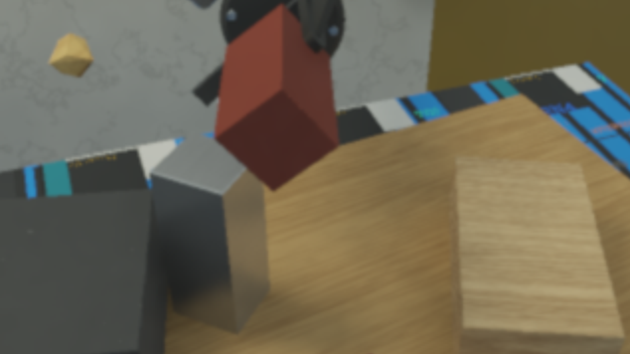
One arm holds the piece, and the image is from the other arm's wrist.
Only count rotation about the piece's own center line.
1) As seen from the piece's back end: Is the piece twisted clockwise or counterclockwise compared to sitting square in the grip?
Counterclockwise

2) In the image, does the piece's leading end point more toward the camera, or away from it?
Toward

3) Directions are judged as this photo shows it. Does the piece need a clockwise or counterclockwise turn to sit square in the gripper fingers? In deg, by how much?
Counterclockwise, 3°
